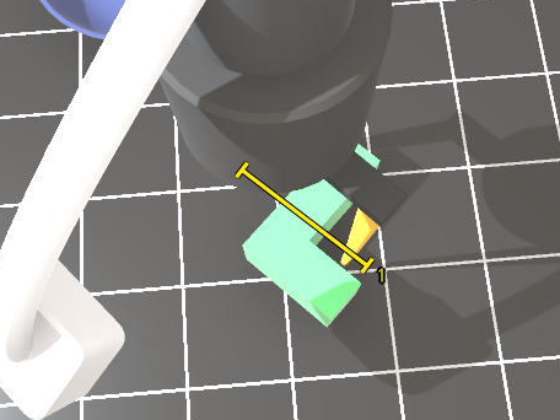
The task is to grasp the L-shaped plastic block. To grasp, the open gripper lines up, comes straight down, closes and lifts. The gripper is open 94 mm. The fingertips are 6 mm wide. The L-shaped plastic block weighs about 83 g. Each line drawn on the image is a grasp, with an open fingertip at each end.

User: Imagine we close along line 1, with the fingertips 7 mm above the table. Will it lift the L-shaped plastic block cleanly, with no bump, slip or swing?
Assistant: Yes
